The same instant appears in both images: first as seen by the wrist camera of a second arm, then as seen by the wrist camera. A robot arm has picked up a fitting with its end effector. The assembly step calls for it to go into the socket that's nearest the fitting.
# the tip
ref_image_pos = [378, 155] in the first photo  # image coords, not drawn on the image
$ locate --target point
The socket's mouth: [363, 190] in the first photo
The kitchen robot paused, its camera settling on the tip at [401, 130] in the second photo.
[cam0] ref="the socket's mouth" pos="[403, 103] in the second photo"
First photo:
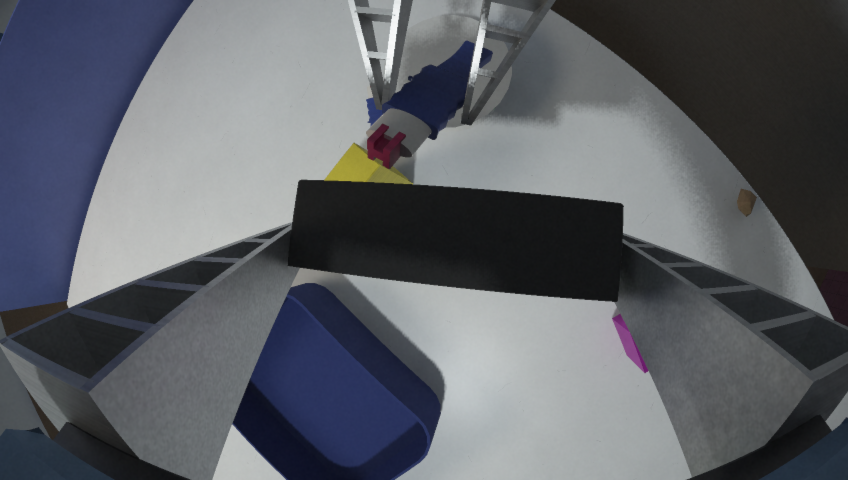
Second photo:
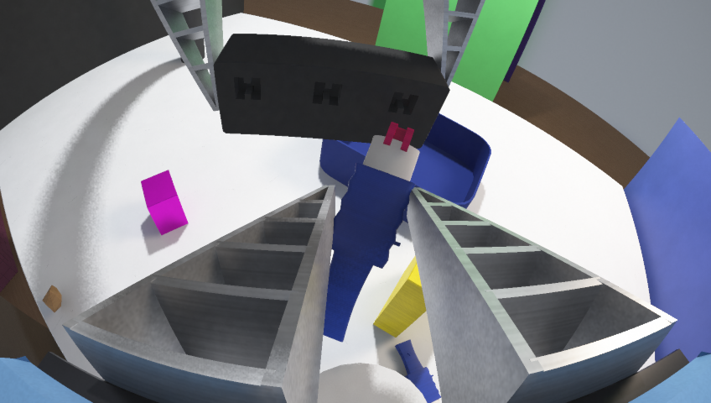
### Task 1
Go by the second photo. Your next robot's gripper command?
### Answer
Swing the fitting's back end 31° right and 15° towards the camera, pivoting on its tip. Twist it 10° clockwise, as seen from its back end. Move the fitting 0.0033 m right and 0.0022 m towards the camera. Then slide it straight in.
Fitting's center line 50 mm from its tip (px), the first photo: [449, 78]
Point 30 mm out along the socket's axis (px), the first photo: [377, 100]
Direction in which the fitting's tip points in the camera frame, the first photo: [-0.50, 0.75, -0.44]
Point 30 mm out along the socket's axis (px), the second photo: [418, 159]
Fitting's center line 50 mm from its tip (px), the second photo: [353, 258]
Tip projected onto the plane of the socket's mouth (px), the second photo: [396, 109]
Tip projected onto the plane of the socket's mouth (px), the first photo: [372, 193]
